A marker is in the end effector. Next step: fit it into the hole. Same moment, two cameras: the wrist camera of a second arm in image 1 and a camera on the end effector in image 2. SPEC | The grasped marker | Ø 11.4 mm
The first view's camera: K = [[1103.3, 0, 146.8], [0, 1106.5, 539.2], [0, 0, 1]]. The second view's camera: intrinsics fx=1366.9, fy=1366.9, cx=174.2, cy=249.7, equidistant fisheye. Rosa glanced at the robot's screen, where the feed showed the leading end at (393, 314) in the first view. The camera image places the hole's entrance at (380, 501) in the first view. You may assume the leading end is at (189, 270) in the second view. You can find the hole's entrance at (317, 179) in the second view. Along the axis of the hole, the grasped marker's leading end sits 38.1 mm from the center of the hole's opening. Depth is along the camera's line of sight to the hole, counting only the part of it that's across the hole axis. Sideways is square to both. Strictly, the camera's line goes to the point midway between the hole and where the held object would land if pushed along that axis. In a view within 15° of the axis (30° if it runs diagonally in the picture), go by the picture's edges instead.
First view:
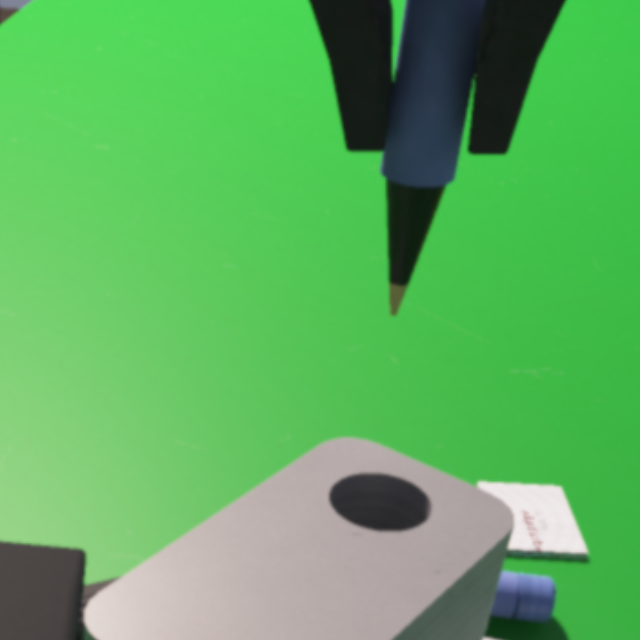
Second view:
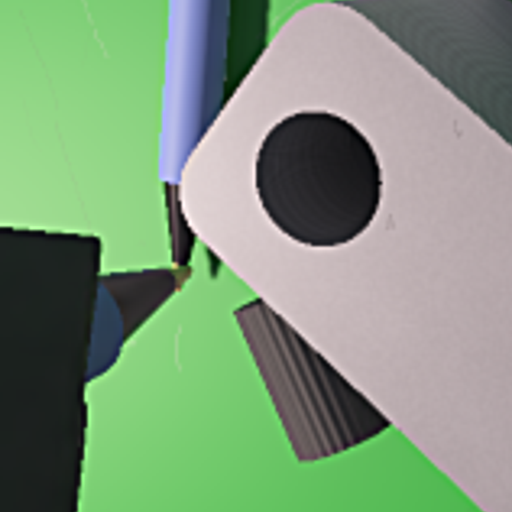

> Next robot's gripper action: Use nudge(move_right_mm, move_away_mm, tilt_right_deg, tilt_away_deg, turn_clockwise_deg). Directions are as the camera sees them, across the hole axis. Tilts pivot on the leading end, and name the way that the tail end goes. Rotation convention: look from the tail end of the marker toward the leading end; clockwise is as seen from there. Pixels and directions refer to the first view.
nudge(3.3, 1.5, 0, 0, 0)
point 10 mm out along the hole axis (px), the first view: (388, 456)
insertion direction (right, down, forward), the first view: [-0.02, 0.80, 0.60]
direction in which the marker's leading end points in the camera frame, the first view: [-0.02, 0.80, 0.60]
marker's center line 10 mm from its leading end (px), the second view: (144, 292)
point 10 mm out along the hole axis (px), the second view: (286, 193)
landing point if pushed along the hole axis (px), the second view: (323, 205)
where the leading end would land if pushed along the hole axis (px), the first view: (361, 502)
